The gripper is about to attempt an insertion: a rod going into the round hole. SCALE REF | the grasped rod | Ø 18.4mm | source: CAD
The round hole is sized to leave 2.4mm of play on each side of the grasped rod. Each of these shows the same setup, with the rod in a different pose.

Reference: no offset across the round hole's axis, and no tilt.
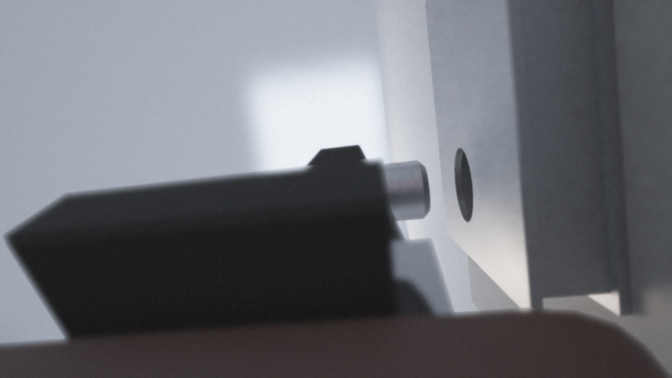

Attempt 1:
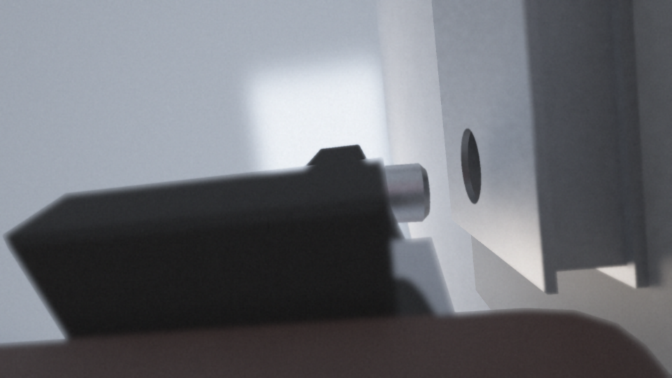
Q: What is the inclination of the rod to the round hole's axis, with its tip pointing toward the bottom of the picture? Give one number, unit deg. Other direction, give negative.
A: 2
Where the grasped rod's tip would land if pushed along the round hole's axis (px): (470, 187)

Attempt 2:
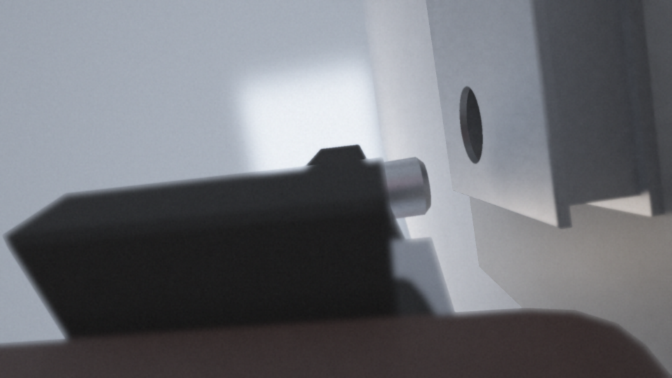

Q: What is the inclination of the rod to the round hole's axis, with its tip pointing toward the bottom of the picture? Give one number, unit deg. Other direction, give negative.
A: 0
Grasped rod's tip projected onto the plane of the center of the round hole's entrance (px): (474, 177)

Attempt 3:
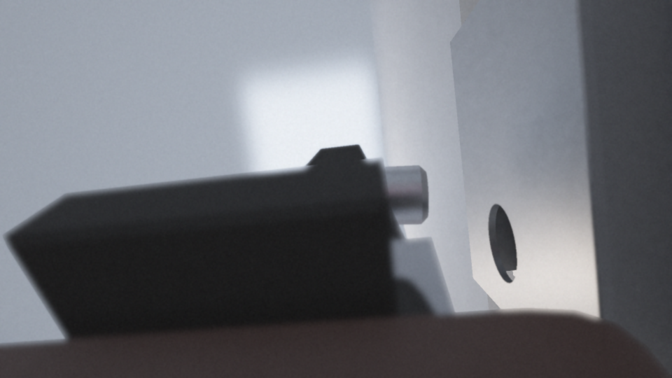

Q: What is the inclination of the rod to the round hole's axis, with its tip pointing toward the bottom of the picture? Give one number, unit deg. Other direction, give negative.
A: 5
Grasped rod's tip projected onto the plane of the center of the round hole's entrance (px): (490, 187)
